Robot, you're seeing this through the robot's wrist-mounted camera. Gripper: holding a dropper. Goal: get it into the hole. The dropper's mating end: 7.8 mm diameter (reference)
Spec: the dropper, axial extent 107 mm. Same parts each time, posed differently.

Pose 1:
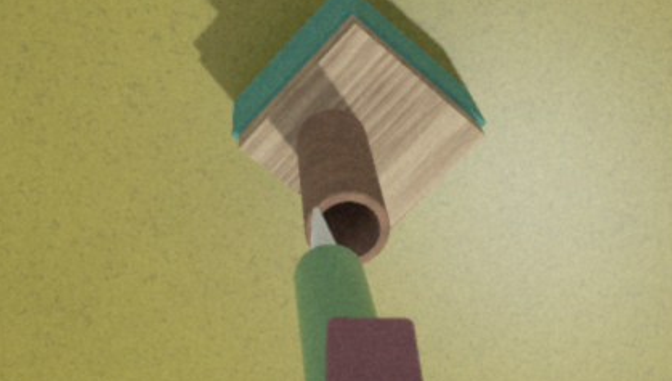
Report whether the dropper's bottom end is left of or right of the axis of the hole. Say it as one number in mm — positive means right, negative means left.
-6.7
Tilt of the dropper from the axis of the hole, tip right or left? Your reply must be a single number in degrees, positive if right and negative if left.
-2
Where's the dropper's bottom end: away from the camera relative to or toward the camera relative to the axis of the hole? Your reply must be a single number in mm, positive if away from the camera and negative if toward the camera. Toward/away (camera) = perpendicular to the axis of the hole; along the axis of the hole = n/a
-7.3
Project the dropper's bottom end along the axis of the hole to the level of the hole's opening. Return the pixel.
[315, 207]

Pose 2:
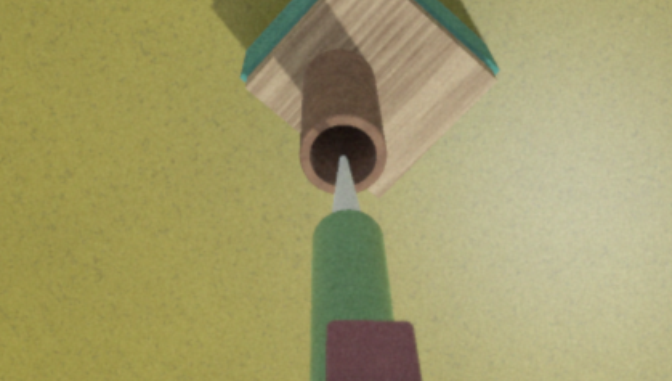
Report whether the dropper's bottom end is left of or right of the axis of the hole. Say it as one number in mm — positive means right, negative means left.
0.0
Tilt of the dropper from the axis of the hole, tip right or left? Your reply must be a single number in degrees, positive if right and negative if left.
0
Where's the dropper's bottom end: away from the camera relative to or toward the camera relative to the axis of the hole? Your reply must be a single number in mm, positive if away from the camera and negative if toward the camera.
0.0
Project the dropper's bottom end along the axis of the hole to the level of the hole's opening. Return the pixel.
[343, 156]

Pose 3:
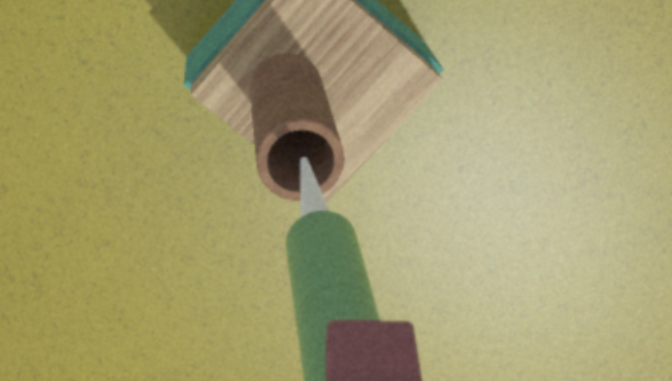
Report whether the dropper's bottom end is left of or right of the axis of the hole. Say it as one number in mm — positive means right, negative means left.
0.8
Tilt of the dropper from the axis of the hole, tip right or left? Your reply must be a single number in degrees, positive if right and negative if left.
0
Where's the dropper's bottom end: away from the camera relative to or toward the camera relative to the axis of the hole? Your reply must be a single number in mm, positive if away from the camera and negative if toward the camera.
-0.2
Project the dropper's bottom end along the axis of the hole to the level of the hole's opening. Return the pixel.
[303, 160]

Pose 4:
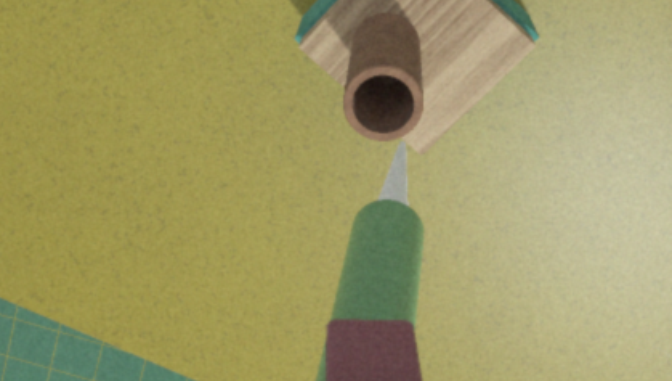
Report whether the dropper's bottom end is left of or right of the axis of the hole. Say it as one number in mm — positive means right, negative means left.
4.9
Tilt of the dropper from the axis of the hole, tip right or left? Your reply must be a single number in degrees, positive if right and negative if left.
4
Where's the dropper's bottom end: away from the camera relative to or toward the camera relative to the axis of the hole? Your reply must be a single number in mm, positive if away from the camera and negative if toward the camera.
0.3
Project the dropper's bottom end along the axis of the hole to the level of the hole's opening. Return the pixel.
[402, 106]

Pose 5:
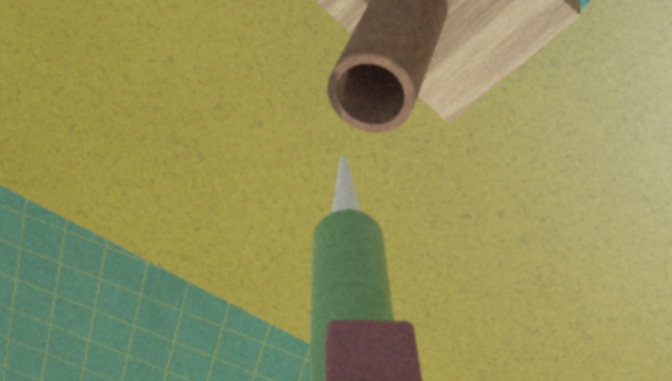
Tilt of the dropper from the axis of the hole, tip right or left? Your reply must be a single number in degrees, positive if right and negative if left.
-10
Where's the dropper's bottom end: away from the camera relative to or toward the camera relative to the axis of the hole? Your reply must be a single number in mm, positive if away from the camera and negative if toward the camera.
15.8
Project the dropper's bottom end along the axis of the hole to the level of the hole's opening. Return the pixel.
[348, 148]

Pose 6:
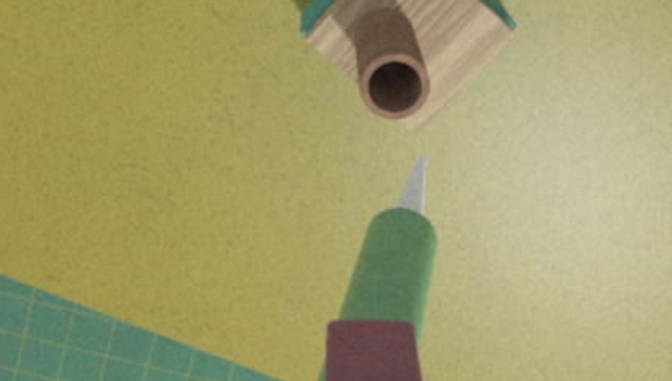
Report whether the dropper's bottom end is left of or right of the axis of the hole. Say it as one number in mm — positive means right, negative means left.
2.9
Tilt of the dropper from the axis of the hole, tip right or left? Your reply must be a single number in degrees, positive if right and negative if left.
11
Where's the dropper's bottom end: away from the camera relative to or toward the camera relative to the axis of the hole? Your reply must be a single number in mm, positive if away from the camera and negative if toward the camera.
-4.6
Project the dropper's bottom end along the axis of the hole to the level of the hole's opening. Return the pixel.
[401, 70]

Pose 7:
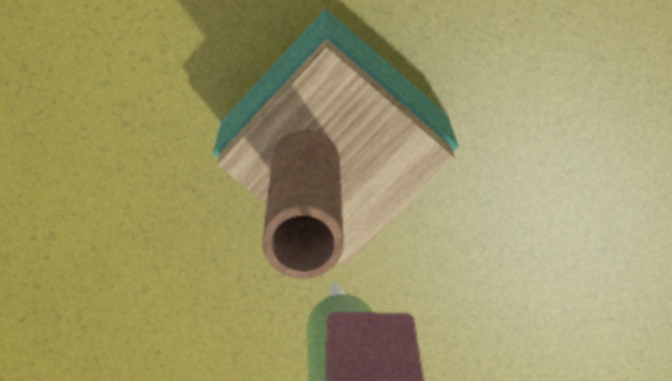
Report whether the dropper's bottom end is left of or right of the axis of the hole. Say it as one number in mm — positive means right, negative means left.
7.7
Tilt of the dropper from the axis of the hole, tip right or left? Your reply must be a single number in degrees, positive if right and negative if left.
-1
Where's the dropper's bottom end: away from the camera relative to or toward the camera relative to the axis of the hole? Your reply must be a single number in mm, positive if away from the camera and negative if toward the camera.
3.0
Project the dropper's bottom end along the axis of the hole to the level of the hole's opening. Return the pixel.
[334, 254]

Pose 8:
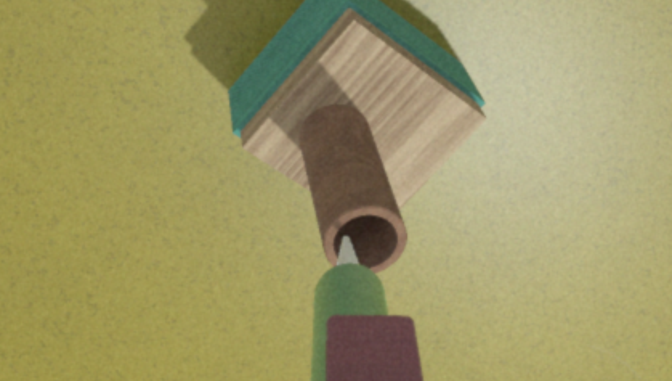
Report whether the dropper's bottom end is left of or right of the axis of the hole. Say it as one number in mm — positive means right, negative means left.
-4.3
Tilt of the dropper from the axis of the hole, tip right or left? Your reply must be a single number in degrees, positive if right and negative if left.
3
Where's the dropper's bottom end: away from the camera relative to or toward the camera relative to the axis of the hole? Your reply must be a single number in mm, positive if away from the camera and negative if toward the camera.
-4.3
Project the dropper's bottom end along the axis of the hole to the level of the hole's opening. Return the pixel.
[344, 233]
